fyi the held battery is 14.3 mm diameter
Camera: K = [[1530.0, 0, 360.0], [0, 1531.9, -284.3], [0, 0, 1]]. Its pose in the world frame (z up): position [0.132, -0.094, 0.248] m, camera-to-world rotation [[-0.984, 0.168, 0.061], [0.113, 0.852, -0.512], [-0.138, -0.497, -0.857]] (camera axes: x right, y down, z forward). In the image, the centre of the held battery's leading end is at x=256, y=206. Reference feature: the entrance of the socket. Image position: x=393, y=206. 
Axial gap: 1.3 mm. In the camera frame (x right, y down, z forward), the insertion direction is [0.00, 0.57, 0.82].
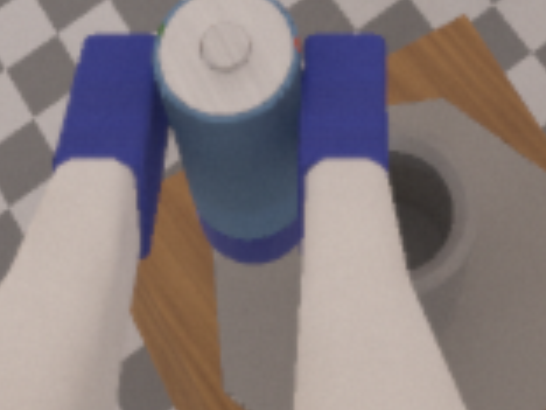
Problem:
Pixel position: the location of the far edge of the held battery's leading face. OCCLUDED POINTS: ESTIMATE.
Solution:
x=253, y=149
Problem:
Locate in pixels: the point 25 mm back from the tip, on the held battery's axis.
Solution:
x=243, y=137
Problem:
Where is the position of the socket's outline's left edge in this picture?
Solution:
x=332, y=211
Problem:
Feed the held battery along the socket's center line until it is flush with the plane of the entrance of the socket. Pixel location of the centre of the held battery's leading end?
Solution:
x=256, y=209
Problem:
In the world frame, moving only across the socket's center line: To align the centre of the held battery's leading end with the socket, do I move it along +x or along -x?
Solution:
-x
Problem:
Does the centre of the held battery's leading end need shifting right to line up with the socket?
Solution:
yes
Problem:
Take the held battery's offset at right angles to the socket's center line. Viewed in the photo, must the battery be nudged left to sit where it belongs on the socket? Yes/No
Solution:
No
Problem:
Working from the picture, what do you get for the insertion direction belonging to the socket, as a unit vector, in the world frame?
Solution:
[0.14, 0.06, -0.99]
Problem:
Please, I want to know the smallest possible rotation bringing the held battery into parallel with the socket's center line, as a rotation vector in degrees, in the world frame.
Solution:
[0, 0, 0]
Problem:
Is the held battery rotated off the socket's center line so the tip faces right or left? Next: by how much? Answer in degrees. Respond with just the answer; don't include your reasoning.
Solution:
0°
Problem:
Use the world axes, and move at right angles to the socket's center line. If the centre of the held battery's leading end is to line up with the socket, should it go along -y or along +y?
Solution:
+y
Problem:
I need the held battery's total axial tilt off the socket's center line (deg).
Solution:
0°
